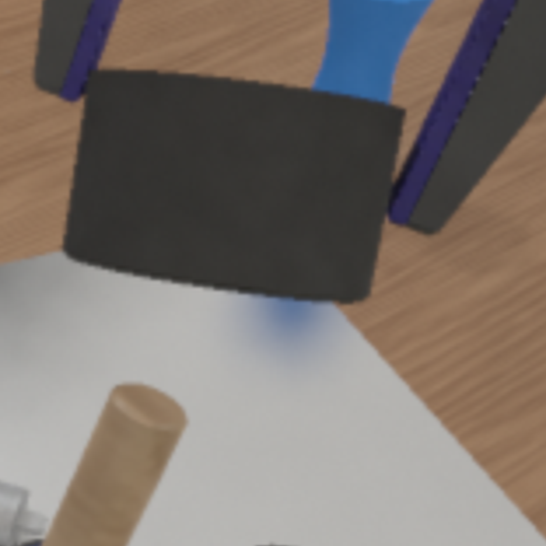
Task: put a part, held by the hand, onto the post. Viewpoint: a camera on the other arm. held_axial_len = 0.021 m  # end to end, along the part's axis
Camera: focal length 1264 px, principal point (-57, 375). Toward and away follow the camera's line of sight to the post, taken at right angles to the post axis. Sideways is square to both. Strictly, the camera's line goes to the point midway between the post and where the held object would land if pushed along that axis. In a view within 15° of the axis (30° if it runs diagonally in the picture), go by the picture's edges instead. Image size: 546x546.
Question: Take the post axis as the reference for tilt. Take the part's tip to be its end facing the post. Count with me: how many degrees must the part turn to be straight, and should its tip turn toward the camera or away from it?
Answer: 15 degrees, away from the camera.

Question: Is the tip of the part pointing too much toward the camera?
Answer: Yes

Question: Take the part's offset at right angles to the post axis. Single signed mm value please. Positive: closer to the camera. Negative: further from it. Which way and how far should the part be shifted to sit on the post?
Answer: 13.9

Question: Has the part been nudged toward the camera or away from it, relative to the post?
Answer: Away from it

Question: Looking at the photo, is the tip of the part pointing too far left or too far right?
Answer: It's pointing too far right.
